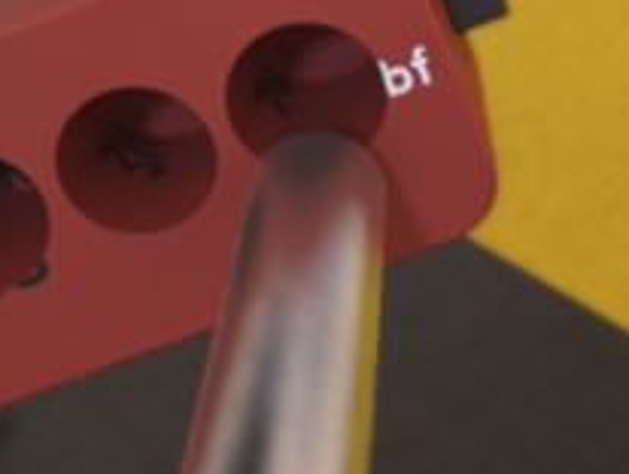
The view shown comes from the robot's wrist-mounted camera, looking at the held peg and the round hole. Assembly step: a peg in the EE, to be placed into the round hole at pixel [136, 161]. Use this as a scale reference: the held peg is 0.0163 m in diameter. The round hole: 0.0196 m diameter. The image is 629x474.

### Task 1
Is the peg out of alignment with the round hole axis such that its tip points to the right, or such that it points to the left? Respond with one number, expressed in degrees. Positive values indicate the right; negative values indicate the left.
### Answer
2

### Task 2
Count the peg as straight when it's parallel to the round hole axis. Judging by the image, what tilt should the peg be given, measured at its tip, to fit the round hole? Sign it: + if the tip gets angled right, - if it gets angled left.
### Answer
-2°
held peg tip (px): [318, 194]
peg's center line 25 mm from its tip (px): [302, 299]
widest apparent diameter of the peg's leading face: 136 px
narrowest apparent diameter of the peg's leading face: 123 px
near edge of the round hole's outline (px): [149, 88]
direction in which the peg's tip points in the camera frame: [-0.02, -0.29, 0.96]
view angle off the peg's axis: 26°
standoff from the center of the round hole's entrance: 5.2 mm
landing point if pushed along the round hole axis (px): [319, 175]
